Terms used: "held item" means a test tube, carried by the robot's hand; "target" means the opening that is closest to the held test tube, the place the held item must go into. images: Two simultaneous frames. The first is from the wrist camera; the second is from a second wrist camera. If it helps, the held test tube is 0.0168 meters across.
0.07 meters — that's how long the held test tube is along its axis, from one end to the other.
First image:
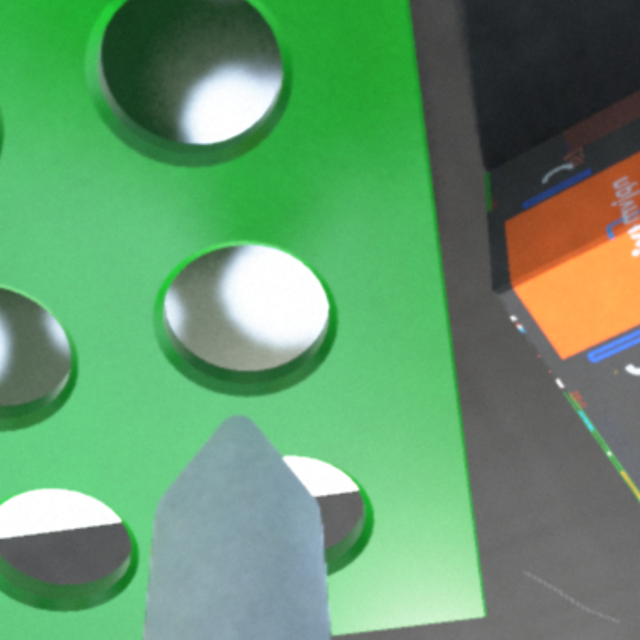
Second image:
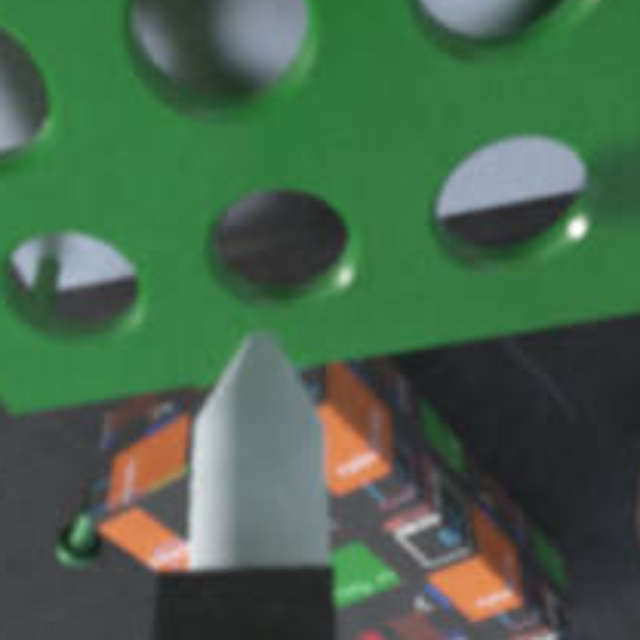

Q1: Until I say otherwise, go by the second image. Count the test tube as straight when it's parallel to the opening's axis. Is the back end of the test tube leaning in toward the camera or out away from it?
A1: away

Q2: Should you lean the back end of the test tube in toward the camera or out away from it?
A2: toward

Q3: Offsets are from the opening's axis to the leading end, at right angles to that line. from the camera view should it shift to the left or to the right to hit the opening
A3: to the right

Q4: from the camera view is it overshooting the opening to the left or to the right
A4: to the left
